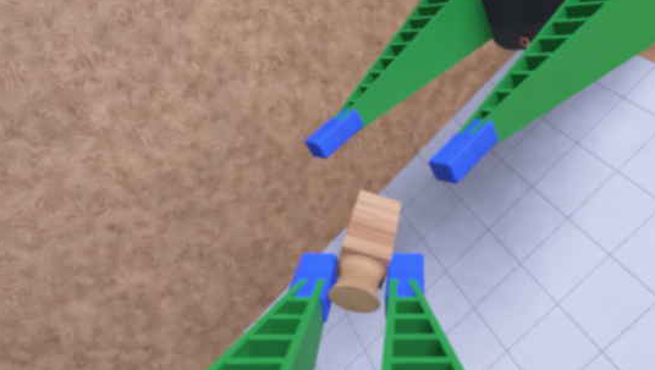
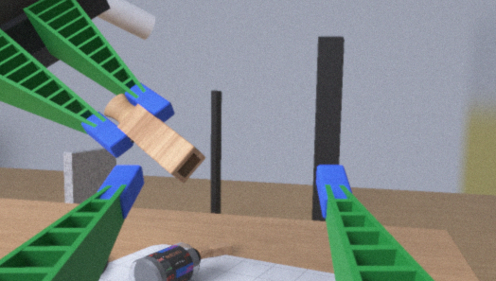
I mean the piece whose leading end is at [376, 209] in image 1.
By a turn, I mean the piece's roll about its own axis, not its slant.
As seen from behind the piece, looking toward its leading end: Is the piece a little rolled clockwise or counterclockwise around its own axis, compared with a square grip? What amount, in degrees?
17° clockwise
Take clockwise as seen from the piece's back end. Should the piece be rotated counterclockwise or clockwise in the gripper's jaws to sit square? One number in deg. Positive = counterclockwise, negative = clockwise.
17
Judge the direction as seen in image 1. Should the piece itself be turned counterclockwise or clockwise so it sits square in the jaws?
Counterclockwise
